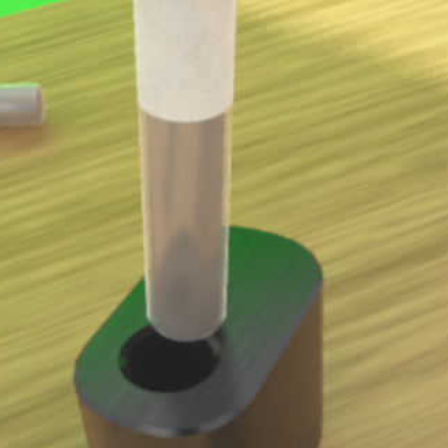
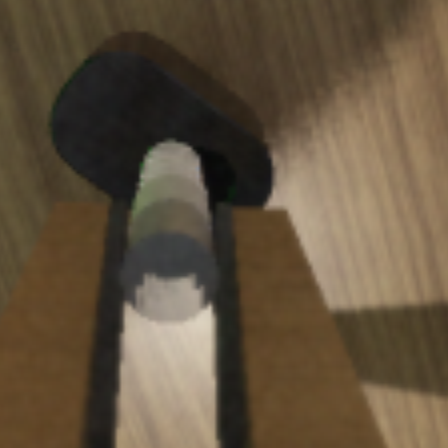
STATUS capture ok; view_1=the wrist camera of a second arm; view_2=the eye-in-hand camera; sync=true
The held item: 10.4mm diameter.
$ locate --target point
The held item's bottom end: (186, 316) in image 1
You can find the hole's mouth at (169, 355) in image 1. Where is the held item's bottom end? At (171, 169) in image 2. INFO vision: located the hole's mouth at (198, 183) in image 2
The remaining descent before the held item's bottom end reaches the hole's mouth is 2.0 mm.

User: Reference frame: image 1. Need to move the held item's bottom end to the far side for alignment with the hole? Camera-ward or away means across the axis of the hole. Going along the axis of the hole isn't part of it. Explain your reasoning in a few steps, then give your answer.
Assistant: Image 1: tip at (186, 316), hole at (169, 355)
Image 2: tip at (171, 169), hole at (198, 183)
Let g be the gap along the axis, d the offset away from image 1's camera, and s the offset to the right in image 1
s ≈ 2.8 mm
In image 1 it looks 4.8 mm out along the axis: 0.72 g + 0.7 d - 0.01 s = 4.8
In image 2 it looks -4.8 mm across the axis (right is positive): -1.0 d + 0.04 s = -4.8
Solving: g = 1.9 mm, d = 4.9 mm
So: No
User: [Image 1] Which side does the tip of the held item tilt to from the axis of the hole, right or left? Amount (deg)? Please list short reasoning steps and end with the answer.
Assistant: Tip at (186, 316)
30 mm back along its center line: (185, 120)
If it were straight, that would be at (163, 118)
The difference has a component of 21.4 px right
At about 8.9 px/mm, that's 21.4 / 8.9 = 2.4 mm
Its tail end leans asin(2.4 / 30) = 5° that way, so its tip points left
So: 5° left
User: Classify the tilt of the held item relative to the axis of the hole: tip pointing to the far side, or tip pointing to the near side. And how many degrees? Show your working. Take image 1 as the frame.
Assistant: If it were straight, the held item would be seen about 48° from end-on
It's seen about 47° from end-on
Its tail end leans 48 - 47 = 1° to the near side, so its tip points to the far side
So: 1° to the far side
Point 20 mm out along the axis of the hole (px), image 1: (152, 232)
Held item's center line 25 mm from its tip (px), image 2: (171, 198)
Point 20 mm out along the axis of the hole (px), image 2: (198, 217)
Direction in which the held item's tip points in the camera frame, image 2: [-0.07, -0.05, 1.00]
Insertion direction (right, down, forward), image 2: [-0.04, -0.13, 0.99]
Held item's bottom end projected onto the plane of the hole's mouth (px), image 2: (172, 166)
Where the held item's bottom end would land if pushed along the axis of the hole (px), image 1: (187, 327)
